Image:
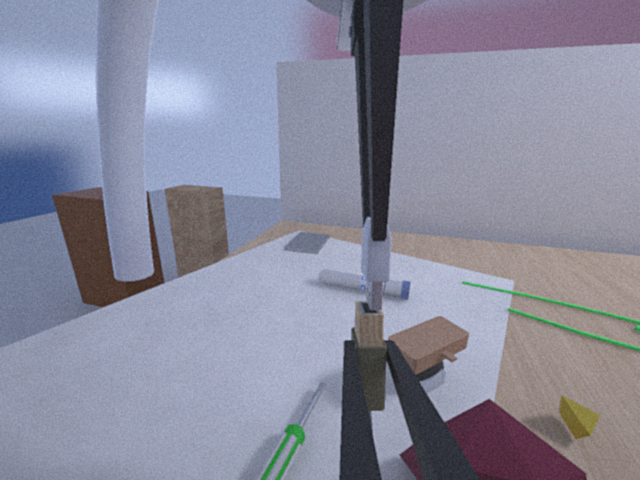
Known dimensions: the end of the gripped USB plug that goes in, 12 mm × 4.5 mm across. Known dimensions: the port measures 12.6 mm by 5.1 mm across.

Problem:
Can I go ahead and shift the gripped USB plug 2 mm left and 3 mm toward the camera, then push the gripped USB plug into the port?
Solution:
Not yet. That move goes the wrong way. Move the gripped USB plug 2 mm left and 3 mm away from the camera. Then slide it straight in.
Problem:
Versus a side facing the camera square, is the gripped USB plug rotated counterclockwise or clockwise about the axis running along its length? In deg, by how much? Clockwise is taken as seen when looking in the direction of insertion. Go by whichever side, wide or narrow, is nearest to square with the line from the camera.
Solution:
11° counterclockwise
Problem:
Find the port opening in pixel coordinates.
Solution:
[368, 307]
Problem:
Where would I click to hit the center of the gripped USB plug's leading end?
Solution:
[373, 304]
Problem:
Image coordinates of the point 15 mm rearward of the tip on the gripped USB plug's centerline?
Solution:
[374, 269]
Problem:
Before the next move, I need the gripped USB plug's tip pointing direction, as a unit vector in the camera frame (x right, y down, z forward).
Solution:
[0.00, 0.99, 0.15]
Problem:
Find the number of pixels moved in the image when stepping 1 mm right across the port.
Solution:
2.4
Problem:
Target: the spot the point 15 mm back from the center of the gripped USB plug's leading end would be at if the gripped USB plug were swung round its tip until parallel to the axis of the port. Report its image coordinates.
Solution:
[374, 268]
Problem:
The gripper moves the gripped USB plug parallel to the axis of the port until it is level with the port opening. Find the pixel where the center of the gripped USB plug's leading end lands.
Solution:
[373, 310]
